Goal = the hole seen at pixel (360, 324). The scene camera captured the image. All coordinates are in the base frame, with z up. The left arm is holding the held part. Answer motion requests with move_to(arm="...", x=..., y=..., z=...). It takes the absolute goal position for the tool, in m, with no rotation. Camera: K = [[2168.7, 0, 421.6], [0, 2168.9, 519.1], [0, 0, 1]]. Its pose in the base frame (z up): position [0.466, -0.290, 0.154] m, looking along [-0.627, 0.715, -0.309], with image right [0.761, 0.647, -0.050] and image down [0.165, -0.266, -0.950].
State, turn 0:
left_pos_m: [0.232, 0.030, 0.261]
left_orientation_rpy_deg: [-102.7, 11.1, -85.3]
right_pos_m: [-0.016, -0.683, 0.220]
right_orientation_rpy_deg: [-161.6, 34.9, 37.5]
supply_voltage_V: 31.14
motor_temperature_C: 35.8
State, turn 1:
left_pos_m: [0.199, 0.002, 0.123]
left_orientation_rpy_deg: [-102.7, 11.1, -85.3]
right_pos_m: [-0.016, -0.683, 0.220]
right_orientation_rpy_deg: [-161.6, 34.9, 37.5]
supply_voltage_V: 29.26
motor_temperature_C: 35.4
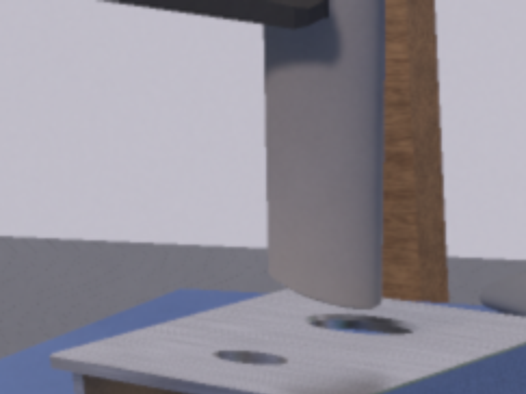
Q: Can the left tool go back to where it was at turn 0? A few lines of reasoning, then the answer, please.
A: Now at [0.199, 0.002, 0.123]
Move by [0.033, 0.028, 0.138]
x: 0.199 + 0.033 = 0.232
y: 0.002 + 0.028 = 0.030
z: 0.123 + 0.138 = 0.261
Final answer: move_to(arm="left", x=0.232, y=0.030, z=0.261)
